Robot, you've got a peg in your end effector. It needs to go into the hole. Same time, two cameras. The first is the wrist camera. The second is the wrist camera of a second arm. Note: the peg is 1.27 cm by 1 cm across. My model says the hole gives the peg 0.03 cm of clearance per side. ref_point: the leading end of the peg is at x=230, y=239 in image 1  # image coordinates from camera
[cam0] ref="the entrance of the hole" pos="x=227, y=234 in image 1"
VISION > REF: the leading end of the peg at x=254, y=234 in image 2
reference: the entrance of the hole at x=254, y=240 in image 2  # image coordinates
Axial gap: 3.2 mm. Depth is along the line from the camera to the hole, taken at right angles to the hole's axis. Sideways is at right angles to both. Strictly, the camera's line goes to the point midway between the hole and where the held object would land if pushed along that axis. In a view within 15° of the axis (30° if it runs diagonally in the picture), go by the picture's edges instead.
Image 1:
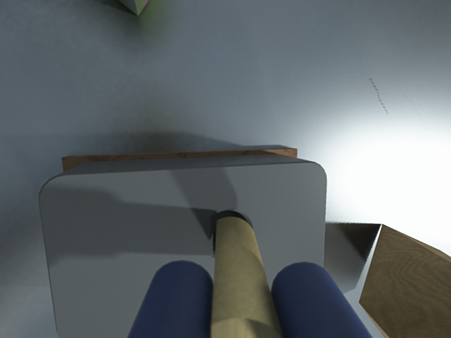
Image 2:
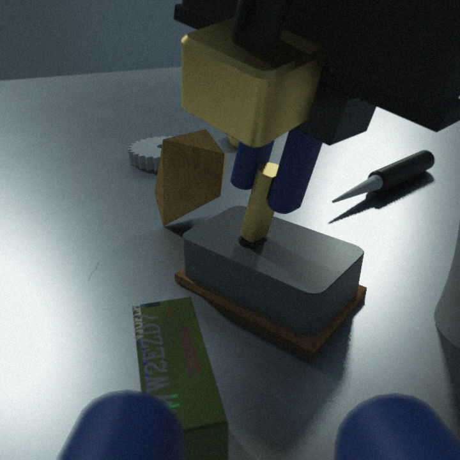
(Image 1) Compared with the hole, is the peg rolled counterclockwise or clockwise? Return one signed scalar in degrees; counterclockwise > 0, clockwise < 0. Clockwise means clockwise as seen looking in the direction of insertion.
-1.9
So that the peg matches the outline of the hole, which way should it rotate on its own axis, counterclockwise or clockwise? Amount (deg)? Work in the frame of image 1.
Counterclockwise, 1.9 deg
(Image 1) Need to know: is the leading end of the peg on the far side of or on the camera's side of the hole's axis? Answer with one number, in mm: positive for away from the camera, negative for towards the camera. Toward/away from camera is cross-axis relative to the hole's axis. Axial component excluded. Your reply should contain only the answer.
0.1
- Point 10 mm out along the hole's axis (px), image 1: x=237, y=251
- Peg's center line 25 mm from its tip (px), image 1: x=235, y=313
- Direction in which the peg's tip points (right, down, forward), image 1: [-0.01, -0.20, 0.98]
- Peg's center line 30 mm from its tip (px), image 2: x=271, y=176
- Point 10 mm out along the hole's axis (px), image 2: x=254, y=221
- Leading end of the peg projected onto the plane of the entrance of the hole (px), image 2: x=254, y=240
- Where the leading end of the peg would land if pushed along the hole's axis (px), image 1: x=227, y=234
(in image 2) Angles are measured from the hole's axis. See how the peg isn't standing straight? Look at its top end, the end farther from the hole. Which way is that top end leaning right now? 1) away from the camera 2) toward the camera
2
